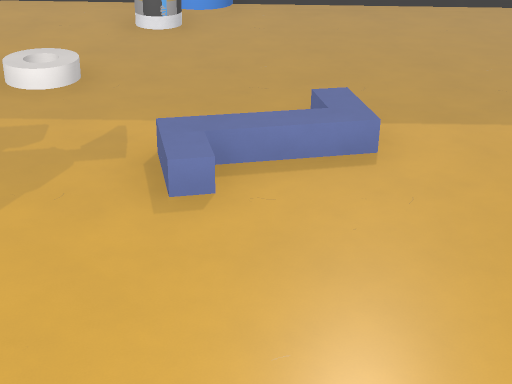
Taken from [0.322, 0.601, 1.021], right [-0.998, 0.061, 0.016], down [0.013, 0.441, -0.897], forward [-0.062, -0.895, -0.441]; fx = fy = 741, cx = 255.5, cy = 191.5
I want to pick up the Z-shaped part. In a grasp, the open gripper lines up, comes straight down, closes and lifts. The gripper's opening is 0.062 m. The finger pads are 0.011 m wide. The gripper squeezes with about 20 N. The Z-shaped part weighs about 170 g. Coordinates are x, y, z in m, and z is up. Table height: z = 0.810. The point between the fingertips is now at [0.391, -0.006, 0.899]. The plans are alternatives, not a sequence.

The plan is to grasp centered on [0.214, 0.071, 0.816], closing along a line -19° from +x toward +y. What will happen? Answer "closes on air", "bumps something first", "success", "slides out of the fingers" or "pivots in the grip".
pivots in the grip

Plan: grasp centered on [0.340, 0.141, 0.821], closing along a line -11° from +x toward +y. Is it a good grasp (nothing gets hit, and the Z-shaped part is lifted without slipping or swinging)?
No

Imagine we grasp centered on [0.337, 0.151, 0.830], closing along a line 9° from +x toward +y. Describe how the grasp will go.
It's held firmly, and lifts cleanly.

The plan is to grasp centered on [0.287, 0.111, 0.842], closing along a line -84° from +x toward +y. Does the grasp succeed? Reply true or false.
false

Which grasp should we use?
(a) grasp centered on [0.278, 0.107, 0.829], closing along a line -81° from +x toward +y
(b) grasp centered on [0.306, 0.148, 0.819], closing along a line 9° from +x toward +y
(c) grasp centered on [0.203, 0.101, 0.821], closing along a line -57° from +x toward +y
(a)

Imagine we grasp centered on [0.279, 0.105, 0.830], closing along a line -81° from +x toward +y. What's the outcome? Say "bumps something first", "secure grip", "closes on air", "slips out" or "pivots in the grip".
secure grip

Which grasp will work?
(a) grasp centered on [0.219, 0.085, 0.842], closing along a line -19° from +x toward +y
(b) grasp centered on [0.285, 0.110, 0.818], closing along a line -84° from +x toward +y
(b)
